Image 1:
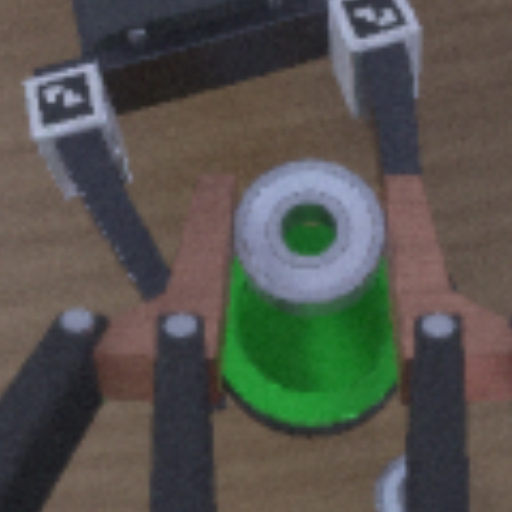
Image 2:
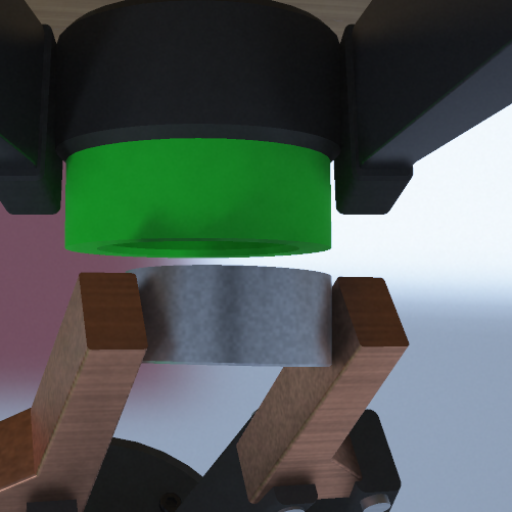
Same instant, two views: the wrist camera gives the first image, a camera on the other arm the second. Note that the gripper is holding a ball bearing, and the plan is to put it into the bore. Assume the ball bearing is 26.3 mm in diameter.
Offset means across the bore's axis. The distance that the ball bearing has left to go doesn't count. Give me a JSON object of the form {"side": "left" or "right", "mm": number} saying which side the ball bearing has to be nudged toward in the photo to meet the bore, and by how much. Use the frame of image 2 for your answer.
{"side": "left", "mm": 4}

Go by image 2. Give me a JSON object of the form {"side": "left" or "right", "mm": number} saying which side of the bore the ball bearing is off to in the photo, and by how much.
{"side": "right", "mm": 4}

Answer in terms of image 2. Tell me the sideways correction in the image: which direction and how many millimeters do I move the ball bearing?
Left, 4 mm

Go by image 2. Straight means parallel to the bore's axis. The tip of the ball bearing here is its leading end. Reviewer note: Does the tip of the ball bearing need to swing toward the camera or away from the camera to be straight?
The tip needs to swing 3° toward the camera.

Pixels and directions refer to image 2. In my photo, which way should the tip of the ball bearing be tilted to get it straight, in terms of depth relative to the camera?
Toward the camera

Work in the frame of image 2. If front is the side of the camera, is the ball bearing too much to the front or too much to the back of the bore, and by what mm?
Too much to the front, 12 mm.
